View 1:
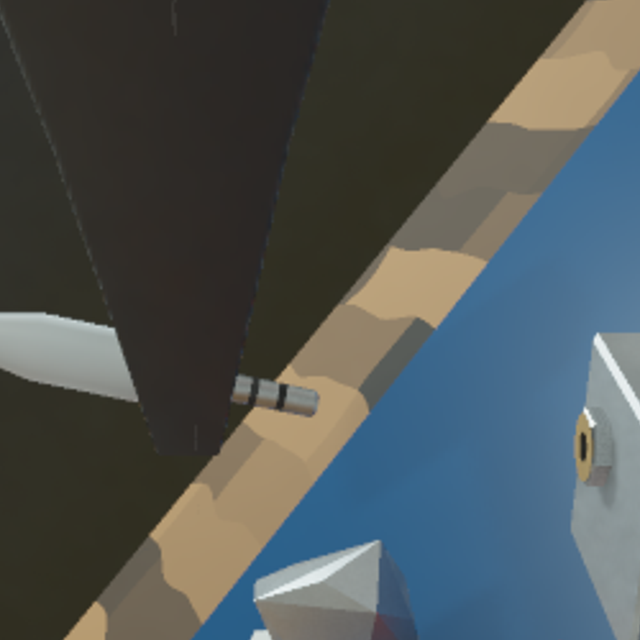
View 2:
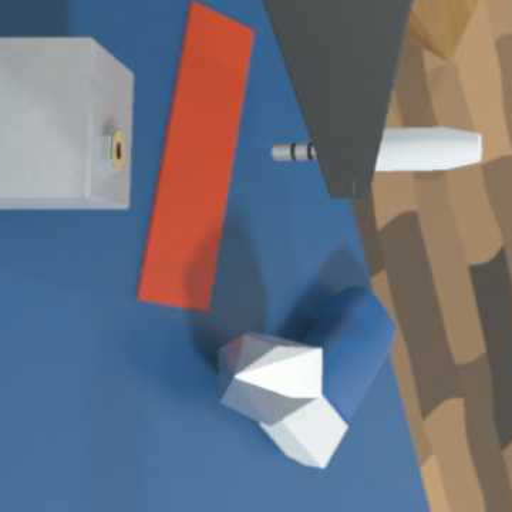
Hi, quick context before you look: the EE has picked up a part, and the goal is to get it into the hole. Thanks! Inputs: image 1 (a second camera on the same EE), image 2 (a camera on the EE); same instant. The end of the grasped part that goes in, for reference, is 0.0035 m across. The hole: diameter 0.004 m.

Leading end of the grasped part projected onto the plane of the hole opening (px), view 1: [586, 404]
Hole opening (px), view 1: [583, 447]
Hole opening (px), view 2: [118, 150]
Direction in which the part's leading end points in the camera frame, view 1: [0.98, 0.20, 0.09]
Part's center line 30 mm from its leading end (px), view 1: [79, 355]
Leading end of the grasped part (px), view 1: [316, 404]
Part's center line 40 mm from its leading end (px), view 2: [466, 147]
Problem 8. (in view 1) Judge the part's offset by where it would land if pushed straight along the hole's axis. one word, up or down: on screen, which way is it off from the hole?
up
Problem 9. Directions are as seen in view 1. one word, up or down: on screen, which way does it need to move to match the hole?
down
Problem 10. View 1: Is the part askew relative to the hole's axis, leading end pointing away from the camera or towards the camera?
Away
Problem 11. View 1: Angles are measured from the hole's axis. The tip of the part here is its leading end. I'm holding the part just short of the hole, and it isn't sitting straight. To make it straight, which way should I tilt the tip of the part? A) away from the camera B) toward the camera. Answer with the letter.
B
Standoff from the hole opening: 33.6 mm
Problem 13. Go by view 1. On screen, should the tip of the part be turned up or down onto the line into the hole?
up
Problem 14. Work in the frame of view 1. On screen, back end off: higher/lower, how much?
Higher, 11°
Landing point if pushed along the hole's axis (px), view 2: [110, 152]
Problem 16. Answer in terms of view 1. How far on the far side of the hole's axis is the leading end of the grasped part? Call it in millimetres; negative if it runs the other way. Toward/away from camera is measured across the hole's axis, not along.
-1.4
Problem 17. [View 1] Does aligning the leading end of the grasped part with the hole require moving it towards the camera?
No
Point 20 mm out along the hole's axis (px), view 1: [424, 447]
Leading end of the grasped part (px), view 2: [273, 152]
